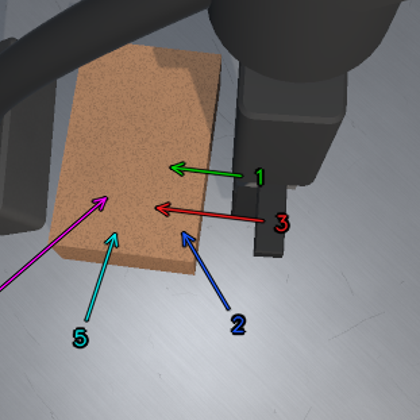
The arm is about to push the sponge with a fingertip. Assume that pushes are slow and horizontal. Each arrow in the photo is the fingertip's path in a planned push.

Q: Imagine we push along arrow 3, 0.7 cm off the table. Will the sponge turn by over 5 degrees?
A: Yes.

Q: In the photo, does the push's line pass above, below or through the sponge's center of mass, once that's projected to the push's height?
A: Below it

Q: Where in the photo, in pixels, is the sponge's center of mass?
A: (140, 158)

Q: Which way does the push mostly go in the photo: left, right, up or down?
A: left

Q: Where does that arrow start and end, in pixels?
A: From (263, 221) to (157, 208)
